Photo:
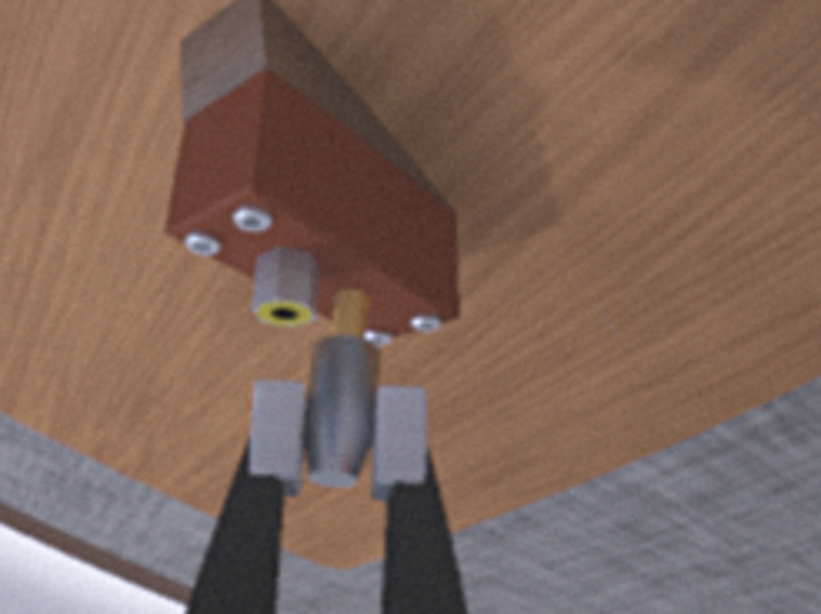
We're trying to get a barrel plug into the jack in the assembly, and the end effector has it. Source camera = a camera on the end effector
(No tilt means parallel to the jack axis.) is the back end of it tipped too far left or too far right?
left
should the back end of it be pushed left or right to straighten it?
right
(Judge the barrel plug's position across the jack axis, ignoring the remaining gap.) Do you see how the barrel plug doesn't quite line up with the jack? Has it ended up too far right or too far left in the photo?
It's ended up too far right.
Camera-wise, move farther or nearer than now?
Farther
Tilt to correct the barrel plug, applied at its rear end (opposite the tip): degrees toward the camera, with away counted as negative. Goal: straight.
-5°
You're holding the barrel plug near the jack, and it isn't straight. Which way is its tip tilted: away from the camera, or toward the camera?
away
